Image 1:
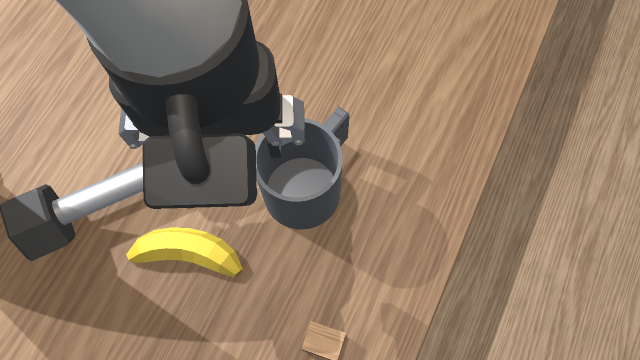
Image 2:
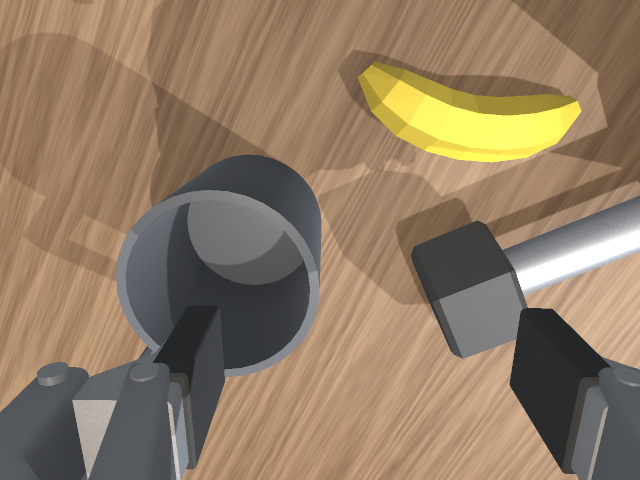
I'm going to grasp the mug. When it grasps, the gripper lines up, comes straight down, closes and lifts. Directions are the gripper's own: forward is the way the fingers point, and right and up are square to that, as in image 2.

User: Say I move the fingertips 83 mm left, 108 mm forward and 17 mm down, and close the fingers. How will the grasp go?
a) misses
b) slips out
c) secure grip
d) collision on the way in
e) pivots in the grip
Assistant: c

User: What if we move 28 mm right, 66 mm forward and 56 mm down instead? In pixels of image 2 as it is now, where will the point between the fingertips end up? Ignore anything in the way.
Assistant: (419, 382)

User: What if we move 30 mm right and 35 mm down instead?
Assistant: (484, 471)

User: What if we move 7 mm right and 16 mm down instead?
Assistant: (395, 404)
